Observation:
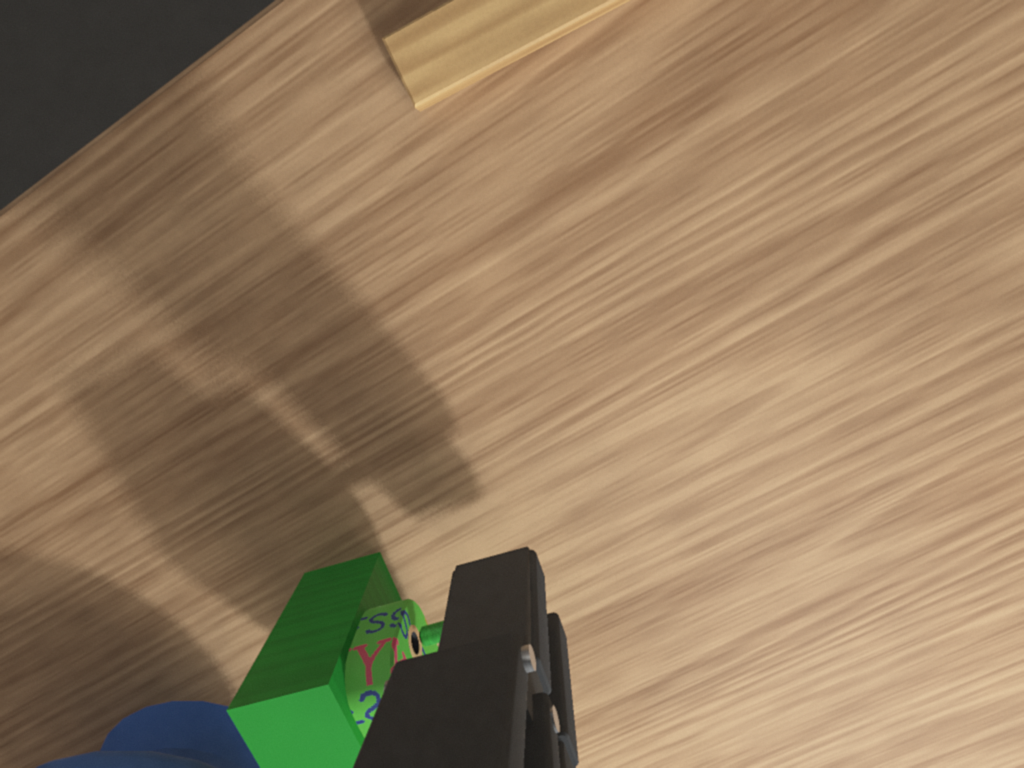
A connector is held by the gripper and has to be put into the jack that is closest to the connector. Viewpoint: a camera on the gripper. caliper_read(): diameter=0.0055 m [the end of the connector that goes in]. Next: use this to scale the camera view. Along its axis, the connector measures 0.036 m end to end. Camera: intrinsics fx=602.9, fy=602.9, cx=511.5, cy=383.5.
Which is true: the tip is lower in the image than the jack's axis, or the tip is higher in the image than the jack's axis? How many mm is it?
higher, 1.1 mm
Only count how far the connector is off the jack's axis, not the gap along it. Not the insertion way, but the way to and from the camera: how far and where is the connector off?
1.4 mm too far from the camera
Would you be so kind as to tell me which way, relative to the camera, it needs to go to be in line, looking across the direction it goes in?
Toward the camera
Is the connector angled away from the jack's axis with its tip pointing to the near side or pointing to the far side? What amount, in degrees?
far side, 3°
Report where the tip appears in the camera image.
(421, 637)
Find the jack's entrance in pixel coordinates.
(415, 643)
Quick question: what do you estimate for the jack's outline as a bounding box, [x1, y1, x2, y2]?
[410, 631, 419, 654]
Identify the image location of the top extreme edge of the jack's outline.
(413, 631)
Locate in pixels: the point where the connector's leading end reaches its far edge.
(424, 636)
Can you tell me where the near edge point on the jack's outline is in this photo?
(411, 644)
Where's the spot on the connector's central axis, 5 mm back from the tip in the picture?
(438, 632)
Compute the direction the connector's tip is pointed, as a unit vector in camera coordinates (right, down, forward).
[-0.94, 0.32, 0.15]
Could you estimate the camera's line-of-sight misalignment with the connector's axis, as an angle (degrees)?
67°
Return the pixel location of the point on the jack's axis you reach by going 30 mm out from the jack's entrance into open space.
(517, 616)
